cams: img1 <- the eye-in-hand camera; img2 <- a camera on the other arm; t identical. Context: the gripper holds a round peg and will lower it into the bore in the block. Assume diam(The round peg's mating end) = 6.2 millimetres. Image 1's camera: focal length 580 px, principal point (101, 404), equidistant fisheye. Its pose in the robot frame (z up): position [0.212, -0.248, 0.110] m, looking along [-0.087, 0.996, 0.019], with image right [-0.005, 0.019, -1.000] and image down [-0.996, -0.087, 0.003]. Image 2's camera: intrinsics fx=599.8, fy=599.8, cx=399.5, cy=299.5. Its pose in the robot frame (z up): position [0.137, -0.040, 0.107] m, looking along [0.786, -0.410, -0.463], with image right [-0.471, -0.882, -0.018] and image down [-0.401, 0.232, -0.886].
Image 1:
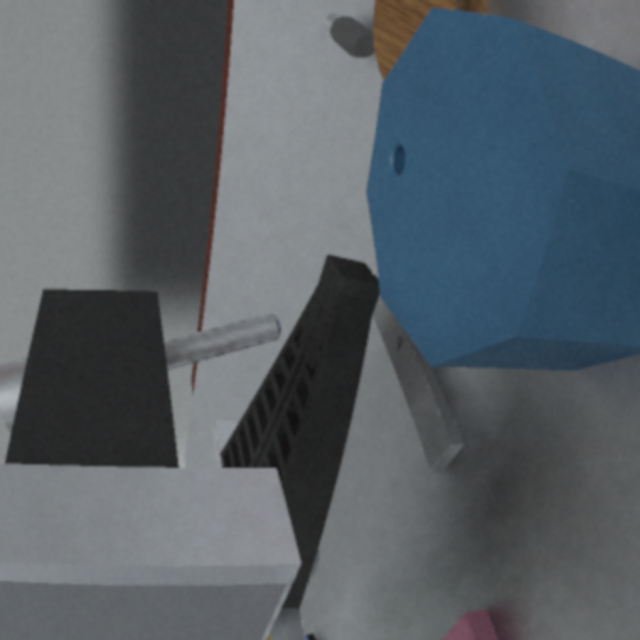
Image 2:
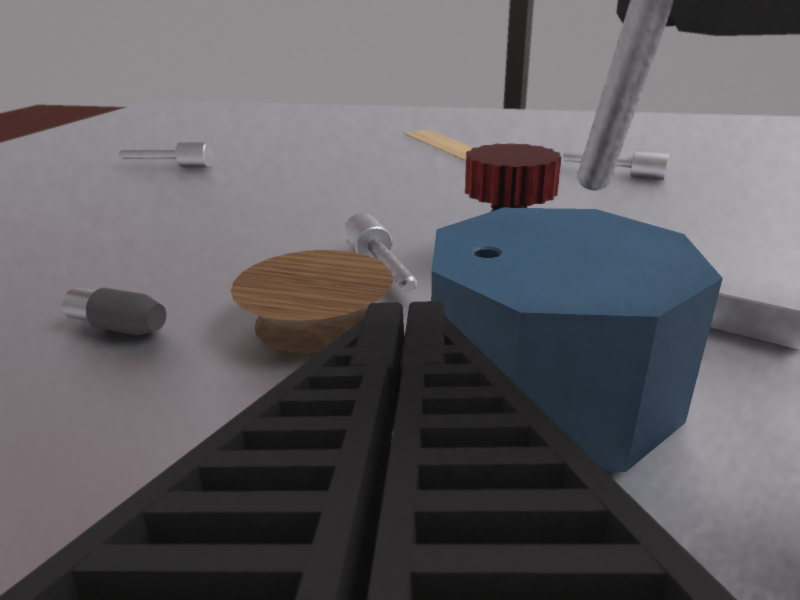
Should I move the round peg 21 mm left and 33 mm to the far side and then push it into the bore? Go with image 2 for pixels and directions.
No. Tilt the round peg's rear end 8 deg left and 14 deg to the far side, pivoting on its tip. Then make that move, and guide it straight in.
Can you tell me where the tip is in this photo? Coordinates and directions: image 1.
(278, 325)
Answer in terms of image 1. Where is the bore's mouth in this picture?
(397, 159)
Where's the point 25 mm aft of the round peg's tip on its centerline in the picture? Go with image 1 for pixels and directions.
(169, 355)
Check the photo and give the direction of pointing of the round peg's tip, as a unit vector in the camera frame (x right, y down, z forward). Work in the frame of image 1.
[0.96, -0.27, -0.09]
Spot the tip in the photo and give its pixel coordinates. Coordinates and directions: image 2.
(591, 184)
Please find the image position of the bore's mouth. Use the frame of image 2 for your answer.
(486, 251)
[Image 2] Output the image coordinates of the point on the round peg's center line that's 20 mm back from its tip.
(625, 82)
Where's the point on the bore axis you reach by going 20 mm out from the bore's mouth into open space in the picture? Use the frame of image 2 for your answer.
(490, 178)
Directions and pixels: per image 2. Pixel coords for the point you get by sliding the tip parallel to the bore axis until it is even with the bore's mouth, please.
(573, 318)
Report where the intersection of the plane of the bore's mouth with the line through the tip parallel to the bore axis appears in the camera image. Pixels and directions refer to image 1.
(395, 328)
